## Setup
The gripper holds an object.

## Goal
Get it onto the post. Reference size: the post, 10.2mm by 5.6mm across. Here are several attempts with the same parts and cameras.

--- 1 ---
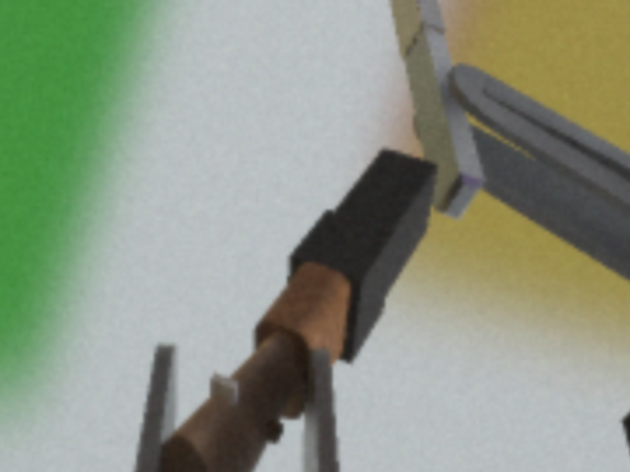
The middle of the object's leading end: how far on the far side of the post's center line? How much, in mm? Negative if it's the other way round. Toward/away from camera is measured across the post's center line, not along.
-7.1

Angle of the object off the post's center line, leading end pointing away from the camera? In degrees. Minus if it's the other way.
+9

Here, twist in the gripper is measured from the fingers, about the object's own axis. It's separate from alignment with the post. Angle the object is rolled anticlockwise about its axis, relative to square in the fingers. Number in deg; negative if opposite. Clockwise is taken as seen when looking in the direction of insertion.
0

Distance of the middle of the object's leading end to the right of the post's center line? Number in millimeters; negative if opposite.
-9.9

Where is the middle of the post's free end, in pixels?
[460, 200]

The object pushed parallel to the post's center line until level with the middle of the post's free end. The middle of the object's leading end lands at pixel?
[403, 181]

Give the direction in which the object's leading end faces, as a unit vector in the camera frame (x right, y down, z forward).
[0.39, -0.44, 0.81]

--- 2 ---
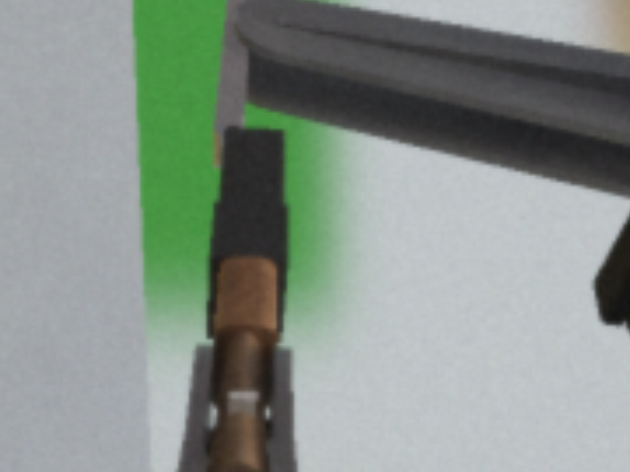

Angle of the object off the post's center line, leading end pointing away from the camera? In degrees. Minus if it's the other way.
+6

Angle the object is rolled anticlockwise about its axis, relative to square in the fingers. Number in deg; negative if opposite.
0

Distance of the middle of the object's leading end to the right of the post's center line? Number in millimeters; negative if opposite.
+5.0

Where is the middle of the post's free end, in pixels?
[227, 152]

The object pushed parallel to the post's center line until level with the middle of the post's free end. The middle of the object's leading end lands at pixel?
[253, 153]

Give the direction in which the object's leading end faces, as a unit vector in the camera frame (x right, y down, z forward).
[-0.05, -0.53, 0.84]

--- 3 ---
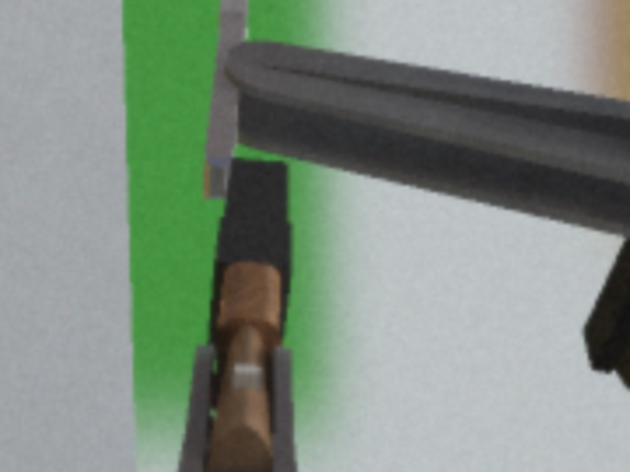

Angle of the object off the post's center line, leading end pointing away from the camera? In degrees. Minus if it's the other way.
+8

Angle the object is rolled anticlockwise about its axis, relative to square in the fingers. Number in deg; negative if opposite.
-2

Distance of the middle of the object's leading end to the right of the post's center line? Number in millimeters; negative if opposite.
+7.7

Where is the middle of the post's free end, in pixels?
[217, 182]

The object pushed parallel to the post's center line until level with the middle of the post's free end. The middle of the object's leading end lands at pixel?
[257, 184]

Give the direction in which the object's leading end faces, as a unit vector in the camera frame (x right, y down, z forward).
[-0.04, -0.41, 0.91]

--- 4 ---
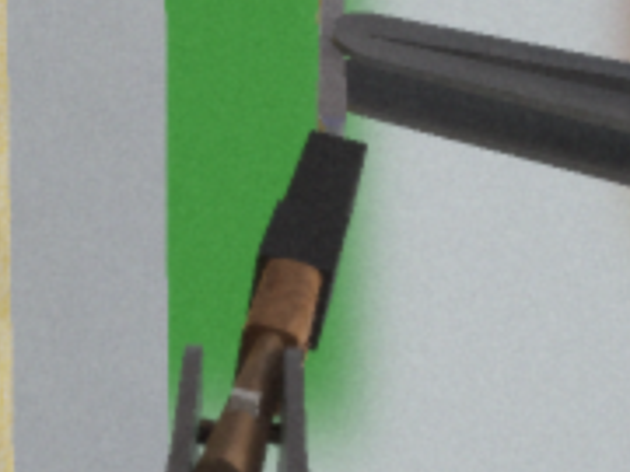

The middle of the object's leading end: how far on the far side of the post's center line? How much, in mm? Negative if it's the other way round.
-3.8

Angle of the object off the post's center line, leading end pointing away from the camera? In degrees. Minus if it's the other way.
+1

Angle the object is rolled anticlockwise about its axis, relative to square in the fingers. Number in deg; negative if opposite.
-5

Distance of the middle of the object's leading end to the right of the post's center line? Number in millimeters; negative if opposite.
+0.4

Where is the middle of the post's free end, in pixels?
[330, 141]

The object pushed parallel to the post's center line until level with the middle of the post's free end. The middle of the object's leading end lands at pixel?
[332, 126]

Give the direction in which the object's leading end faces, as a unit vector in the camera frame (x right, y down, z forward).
[0.18, -0.51, 0.84]

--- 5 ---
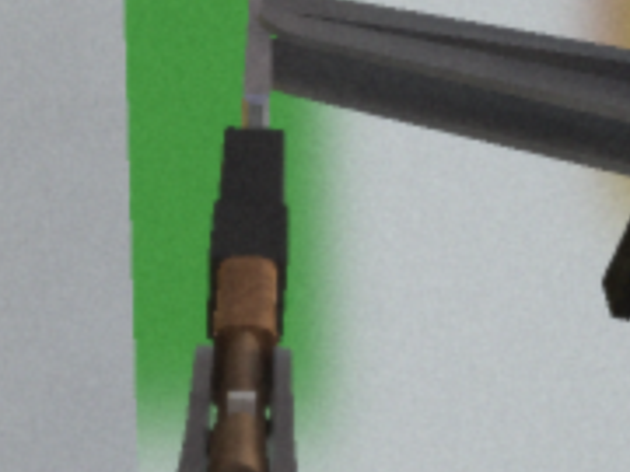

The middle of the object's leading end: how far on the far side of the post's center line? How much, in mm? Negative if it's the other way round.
0.0

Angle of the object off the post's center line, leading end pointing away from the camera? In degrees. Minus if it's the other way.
0

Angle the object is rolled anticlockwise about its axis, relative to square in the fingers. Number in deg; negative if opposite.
0

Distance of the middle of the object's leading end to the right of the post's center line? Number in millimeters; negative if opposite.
0.0

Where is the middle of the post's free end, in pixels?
[255, 119]

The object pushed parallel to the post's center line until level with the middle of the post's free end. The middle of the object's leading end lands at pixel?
[255, 119]

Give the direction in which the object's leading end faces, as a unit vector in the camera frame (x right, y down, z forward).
[-0.05, -0.53, 0.84]

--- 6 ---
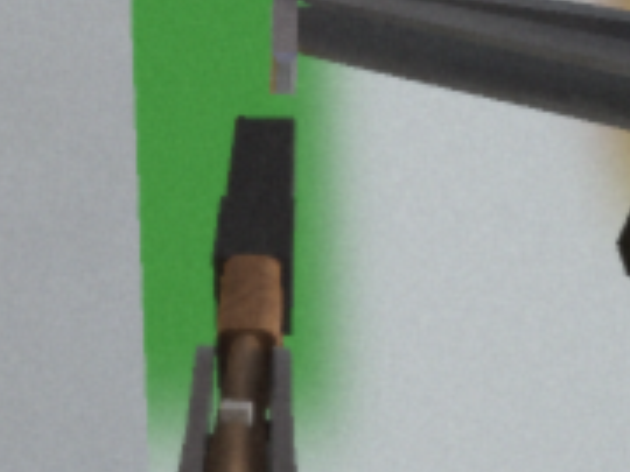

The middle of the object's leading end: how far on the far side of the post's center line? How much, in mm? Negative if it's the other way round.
+0.6

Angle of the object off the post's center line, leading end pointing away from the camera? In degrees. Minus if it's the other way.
-3

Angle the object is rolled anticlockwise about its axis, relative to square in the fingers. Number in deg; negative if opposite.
+3

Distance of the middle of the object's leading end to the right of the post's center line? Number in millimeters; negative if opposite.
-3.2

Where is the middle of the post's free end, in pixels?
[283, 77]

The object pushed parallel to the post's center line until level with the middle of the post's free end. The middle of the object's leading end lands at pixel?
[268, 79]

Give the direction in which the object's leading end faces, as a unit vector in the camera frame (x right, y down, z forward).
[-0.01, -0.58, 0.82]

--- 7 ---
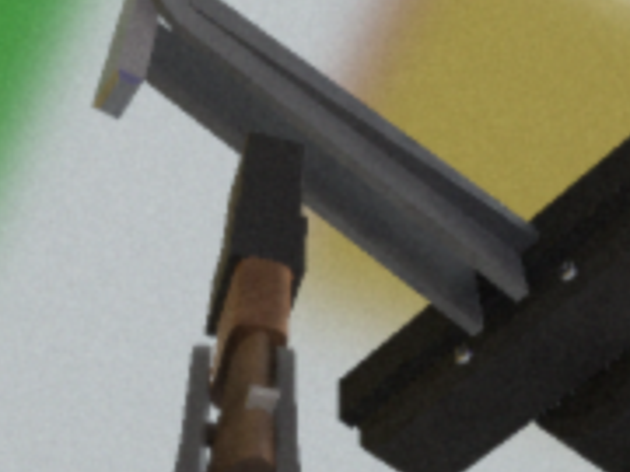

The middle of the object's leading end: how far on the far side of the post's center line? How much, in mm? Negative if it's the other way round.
+11.2

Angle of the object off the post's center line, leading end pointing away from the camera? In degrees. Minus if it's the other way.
+2

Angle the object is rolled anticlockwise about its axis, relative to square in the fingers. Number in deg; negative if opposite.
-12

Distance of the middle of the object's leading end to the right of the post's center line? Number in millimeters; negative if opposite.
+29.2

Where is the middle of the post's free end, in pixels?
[116, 97]

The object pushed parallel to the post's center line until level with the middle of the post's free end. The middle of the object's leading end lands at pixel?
[266, 168]

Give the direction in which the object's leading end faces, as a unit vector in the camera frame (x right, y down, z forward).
[-0.01, -0.50, 0.86]
